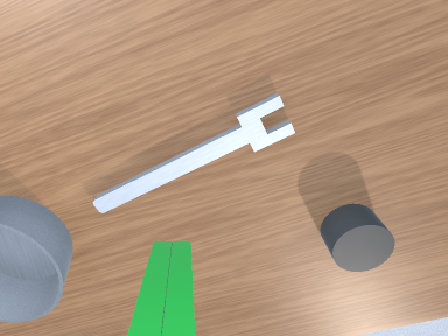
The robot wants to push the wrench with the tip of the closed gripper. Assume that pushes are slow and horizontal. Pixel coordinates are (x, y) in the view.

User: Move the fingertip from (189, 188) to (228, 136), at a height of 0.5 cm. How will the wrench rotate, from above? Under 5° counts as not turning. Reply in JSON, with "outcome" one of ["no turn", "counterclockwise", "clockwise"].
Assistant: {"outcome": "counterclockwise"}
